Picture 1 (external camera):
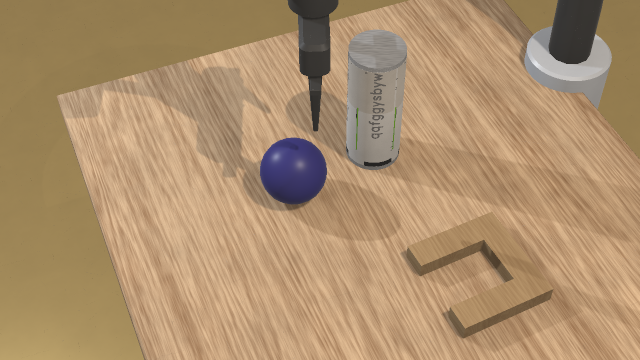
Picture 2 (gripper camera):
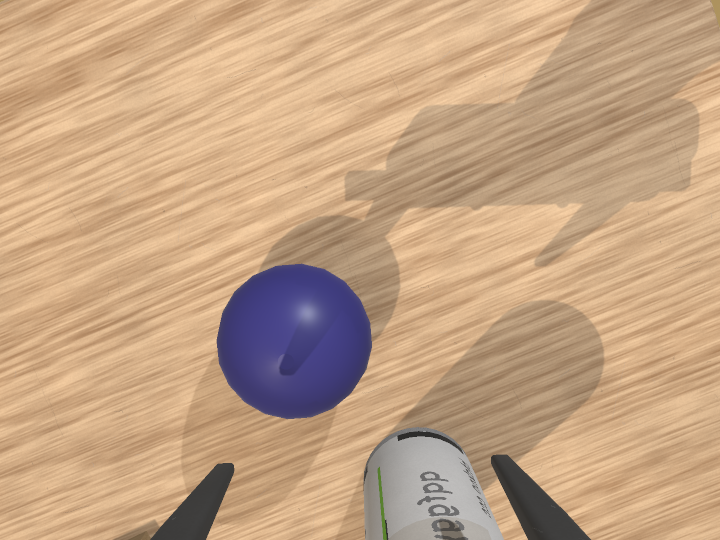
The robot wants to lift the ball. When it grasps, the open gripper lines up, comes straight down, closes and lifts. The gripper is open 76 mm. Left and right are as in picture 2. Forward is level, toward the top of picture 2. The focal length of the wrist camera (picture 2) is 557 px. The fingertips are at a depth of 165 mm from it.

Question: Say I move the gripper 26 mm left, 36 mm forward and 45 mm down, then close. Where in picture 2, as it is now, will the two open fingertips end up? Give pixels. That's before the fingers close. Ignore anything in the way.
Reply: (186, 318) and (393, 312)

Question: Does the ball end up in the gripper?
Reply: No

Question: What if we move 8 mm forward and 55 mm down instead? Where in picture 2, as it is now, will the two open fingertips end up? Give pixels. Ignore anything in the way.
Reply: (263, 383) and (457, 377)

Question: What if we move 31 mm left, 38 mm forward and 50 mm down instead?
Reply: (178, 309) and (380, 303)

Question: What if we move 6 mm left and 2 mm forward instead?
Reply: (212, 460) and (469, 452)

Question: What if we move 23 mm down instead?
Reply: (249, 435) and (474, 428)

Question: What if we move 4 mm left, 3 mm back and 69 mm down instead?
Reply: (259, 398) and (440, 392)

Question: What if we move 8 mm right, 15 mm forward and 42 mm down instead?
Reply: (278, 374) and (485, 368)

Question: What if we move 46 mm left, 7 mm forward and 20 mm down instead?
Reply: (107, 420) and (338, 413)

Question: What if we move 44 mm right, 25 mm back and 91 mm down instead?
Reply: (373, 425) and (536, 420)
